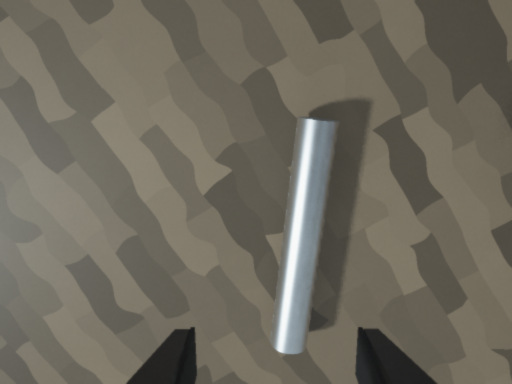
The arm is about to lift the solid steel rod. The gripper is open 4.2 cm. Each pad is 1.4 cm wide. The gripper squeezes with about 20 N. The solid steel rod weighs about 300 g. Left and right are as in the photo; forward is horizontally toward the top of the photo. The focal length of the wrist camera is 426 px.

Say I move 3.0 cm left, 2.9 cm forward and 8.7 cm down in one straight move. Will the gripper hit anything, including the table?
No.

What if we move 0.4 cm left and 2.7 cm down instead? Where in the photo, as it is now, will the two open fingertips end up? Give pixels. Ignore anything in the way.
(196, 299) and (326, 299)

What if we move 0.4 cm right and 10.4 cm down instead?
(234, 224) and (318, 224)

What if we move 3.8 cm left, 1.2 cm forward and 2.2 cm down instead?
(80, 272) and (217, 272)

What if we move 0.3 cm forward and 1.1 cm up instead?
(188, 367) and (367, 368)

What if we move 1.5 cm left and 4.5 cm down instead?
(172, 276) and (288, 276)
